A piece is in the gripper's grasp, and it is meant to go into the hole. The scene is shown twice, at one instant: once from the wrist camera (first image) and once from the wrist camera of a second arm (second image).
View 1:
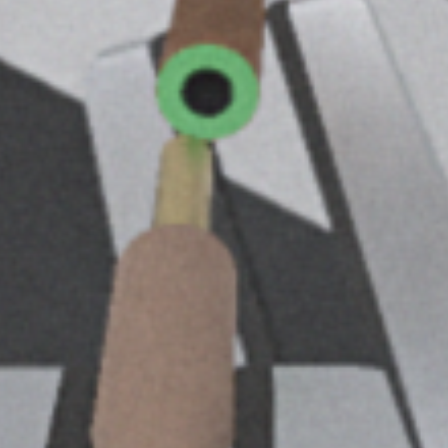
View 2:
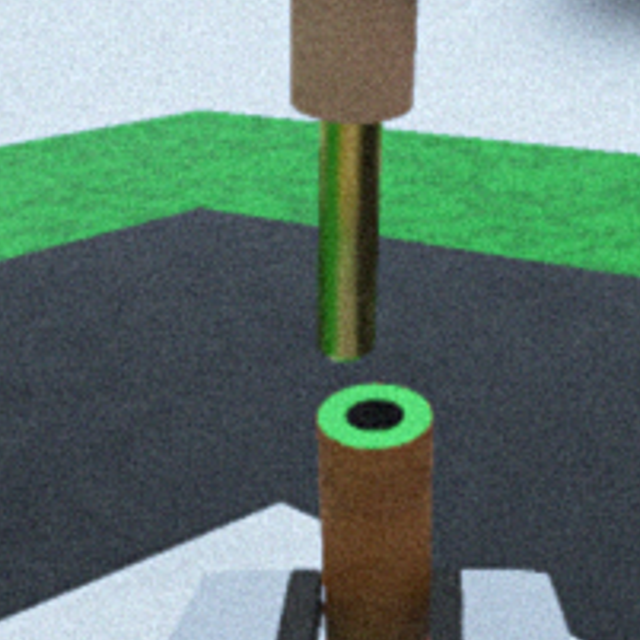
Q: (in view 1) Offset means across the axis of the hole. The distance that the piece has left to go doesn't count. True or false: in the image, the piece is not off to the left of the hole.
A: False

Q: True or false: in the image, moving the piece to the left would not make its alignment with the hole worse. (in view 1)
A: False

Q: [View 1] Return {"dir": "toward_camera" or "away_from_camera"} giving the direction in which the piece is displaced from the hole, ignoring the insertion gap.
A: {"dir": "away_from_camera"}

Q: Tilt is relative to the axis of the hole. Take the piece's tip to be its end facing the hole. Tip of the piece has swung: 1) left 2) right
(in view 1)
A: 1

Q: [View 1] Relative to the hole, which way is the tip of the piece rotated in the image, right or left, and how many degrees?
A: Left, 2.0 degrees

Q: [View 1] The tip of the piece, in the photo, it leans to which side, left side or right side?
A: left
